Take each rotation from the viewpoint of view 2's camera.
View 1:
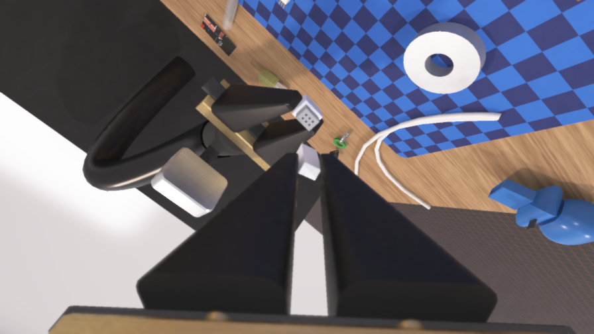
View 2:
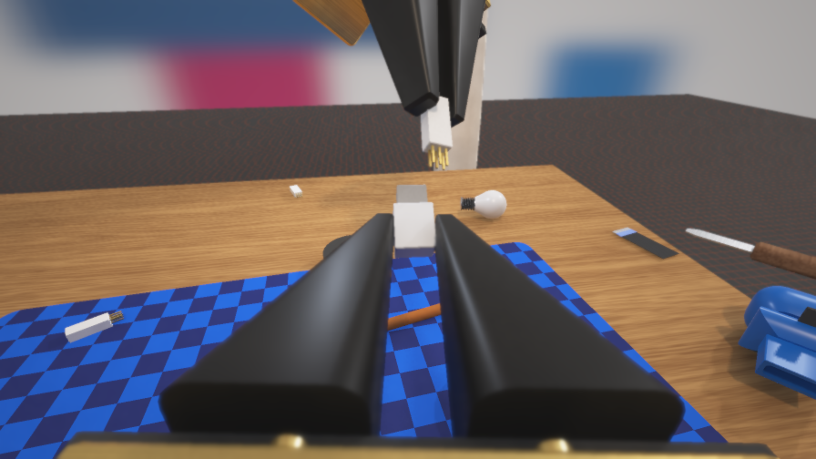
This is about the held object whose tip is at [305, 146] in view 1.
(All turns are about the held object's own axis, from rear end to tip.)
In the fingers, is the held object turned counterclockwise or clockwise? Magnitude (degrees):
27° counterclockwise

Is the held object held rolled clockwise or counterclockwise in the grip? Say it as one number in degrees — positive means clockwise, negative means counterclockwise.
-27
